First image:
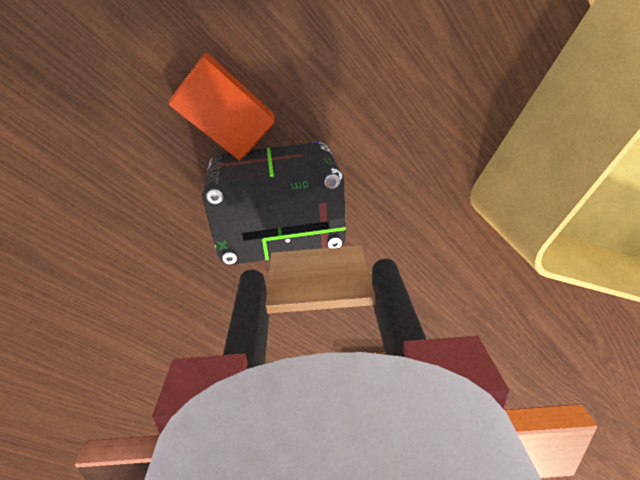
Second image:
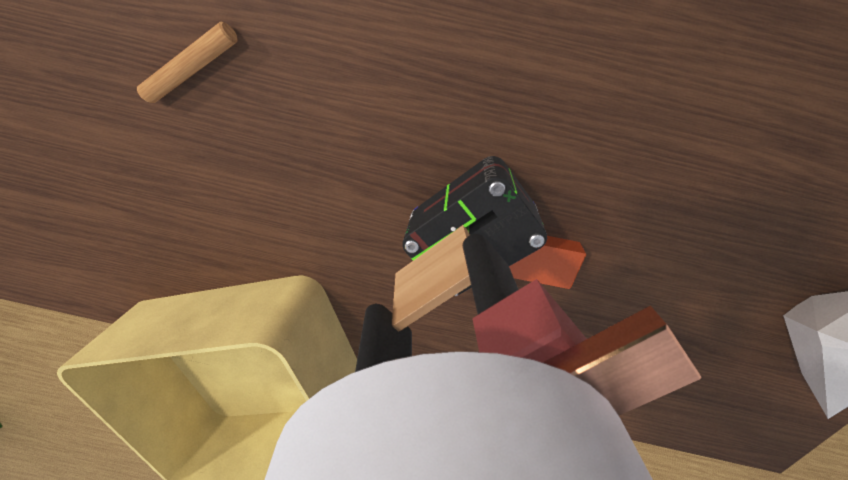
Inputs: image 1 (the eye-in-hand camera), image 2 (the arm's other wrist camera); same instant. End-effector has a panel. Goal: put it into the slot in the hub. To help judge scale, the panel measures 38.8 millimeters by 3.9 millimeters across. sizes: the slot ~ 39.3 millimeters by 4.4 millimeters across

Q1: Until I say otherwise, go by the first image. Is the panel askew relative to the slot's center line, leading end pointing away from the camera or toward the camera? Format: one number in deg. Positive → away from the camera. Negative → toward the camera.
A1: 5
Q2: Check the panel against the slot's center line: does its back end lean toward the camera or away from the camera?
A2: Toward
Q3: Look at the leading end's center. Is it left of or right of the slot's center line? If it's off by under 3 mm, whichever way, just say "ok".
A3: Right
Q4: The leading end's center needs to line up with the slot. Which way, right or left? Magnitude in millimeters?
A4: Left, 11.0 mm
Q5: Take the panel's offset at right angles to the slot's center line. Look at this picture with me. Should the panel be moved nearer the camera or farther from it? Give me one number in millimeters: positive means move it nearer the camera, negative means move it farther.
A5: +6.7 mm
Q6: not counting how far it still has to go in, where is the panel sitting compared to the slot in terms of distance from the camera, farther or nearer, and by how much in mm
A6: farther, 6.7 mm
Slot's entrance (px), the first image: [286, 231]
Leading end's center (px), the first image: [316, 252]
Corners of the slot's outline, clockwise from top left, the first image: [241, 232], [329, 221], [329, 229], [243, 240]
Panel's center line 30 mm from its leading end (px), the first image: [319, 296]
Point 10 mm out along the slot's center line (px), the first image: [288, 243]
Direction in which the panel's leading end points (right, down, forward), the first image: [-0.02, -0.50, 0.87]
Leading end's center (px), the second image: [430, 252]
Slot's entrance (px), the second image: [459, 236]
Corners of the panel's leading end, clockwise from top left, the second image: [395, 273], [462, 224], [468, 230], [401, 278]
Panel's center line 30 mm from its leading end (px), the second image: [434, 294]
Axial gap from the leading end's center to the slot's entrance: 11.2 mm
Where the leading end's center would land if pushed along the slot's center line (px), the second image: [432, 240]
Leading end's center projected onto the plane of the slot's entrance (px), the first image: [312, 238]
